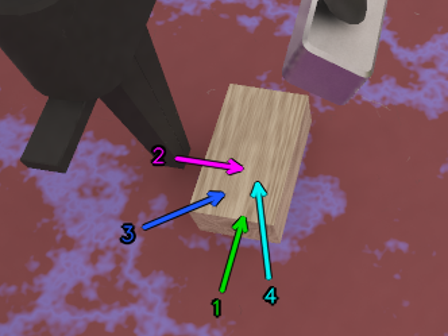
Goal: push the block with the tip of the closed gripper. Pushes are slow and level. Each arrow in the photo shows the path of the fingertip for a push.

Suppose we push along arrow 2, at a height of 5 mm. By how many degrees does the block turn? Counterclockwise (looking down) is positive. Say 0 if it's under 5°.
0
